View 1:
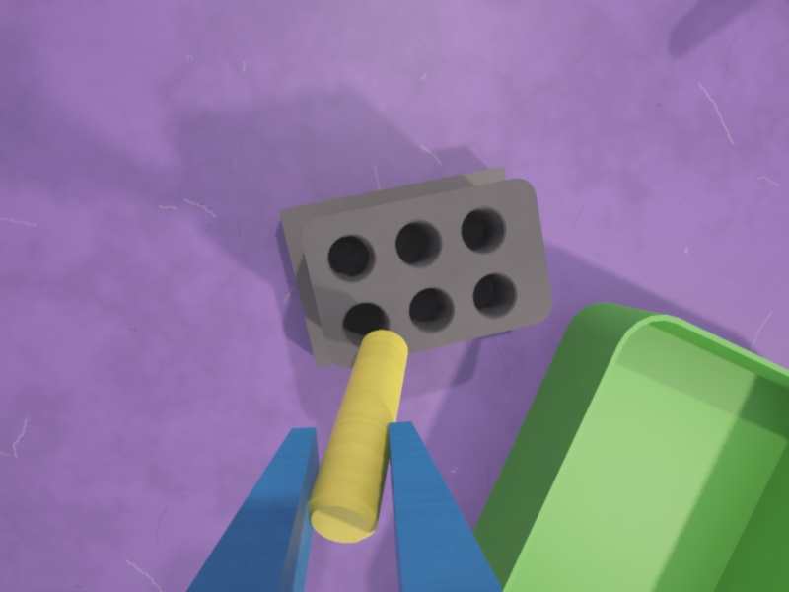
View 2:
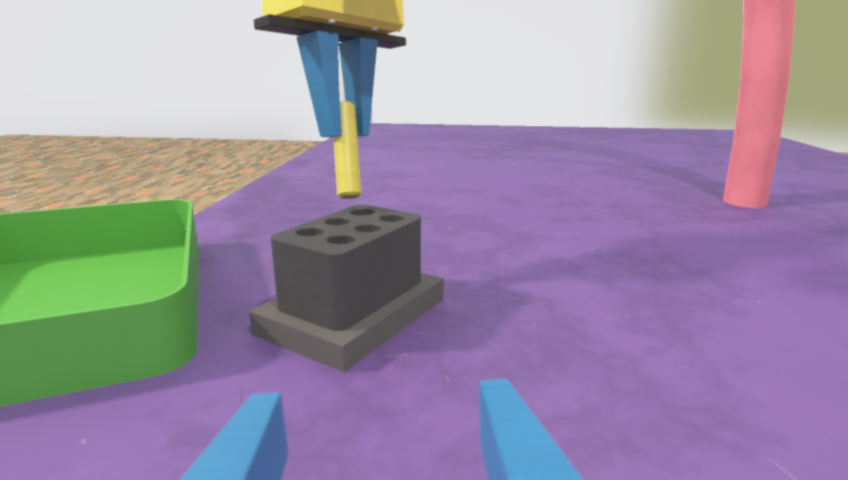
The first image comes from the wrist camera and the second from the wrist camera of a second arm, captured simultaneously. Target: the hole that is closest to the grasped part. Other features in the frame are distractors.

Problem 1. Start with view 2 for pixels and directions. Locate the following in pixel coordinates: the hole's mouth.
[362, 211]
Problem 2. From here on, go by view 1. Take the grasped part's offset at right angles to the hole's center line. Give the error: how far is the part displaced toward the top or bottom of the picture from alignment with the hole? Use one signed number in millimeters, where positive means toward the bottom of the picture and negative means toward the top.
+5.5 mm
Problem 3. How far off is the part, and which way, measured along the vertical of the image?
5.5 mm toward the bottom
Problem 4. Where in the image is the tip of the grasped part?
[385, 346]
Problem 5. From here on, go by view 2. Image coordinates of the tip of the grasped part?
[349, 196]
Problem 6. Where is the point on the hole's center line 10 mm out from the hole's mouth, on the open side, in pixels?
[361, 196]
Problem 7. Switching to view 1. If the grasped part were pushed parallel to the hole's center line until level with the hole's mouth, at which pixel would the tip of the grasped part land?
[381, 340]
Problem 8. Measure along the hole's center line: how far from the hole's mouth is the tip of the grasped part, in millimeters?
10.0 mm
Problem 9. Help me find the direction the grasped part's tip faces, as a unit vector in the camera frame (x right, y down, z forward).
[0.13, -0.49, 0.86]
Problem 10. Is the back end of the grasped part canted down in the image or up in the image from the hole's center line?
Down
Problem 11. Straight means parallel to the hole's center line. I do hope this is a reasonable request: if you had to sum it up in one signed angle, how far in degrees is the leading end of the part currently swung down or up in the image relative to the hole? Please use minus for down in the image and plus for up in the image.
+23°
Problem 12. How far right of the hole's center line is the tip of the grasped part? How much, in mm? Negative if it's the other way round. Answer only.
5.5
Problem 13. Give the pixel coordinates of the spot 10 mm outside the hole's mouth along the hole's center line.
[368, 331]
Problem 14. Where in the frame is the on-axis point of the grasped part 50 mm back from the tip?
[352, 474]
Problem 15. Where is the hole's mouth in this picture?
[365, 325]
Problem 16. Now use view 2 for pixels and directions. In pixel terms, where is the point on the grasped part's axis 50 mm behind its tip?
[344, 122]
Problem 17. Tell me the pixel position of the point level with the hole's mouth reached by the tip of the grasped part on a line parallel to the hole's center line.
[350, 211]
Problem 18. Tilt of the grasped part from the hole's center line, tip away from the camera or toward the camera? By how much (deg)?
Toward, 28°
